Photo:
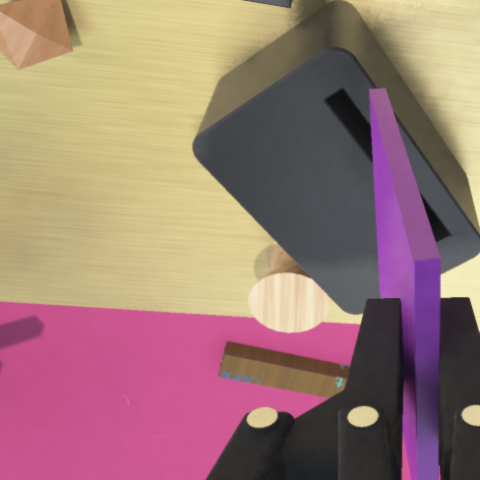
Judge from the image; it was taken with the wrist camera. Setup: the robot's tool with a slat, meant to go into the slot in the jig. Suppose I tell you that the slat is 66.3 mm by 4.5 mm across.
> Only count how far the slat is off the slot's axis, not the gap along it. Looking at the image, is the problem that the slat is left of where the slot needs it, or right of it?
It's left of it.

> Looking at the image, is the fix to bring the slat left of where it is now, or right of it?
The fix is to bring it right.

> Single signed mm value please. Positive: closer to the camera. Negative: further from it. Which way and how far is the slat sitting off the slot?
9.9

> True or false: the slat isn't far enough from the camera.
True

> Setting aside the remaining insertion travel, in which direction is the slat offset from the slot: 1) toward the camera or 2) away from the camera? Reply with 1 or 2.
1

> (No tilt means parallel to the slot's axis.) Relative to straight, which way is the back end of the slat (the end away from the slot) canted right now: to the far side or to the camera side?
Camera side

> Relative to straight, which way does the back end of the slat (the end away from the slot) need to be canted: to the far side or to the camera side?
Far side

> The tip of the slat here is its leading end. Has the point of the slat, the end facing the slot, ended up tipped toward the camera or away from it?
Away from it

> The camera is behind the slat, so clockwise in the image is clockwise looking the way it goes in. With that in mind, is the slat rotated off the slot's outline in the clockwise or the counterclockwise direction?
It's rotated off in the clockwise direction.

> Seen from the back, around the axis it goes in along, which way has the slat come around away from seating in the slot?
Clockwise

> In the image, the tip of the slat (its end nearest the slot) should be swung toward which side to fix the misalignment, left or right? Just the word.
right

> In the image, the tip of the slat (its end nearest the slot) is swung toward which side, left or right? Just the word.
left
